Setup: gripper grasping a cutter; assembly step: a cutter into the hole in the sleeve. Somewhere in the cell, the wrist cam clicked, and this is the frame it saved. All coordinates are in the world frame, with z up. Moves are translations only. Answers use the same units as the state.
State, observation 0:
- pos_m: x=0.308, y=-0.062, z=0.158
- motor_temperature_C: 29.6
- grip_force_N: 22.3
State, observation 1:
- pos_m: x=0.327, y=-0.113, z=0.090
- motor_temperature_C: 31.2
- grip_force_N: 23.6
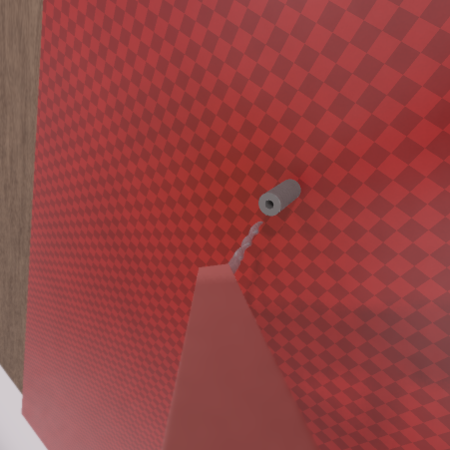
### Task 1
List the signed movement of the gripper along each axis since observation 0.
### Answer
x=0.019, y=-0.051, z=-0.068
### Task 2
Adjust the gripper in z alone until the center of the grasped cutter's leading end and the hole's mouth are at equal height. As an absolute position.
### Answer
x=0.327, y=-0.113, z=0.079
